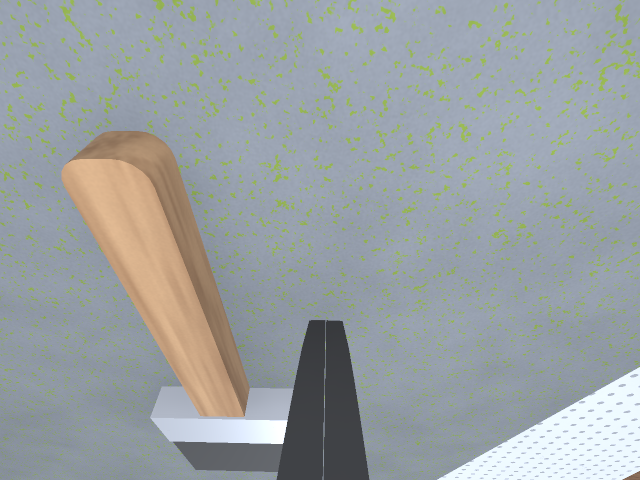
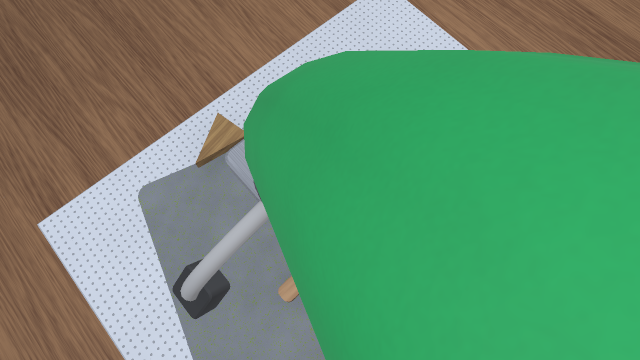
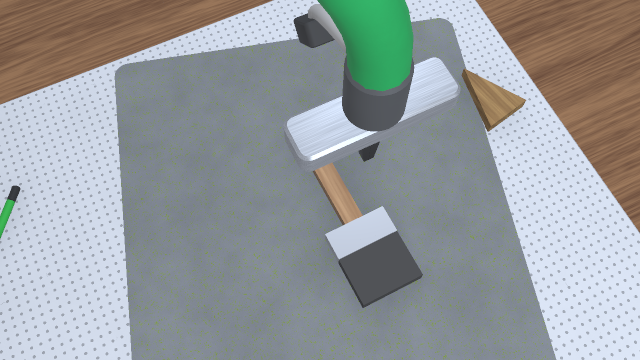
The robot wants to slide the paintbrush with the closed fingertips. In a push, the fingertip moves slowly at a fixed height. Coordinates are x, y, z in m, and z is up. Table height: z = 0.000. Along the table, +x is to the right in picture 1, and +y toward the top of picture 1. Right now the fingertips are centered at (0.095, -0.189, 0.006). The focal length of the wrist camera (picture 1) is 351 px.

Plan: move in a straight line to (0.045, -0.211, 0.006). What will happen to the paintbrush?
It slides, and turns counterclockwise by about 15° (seen from above).
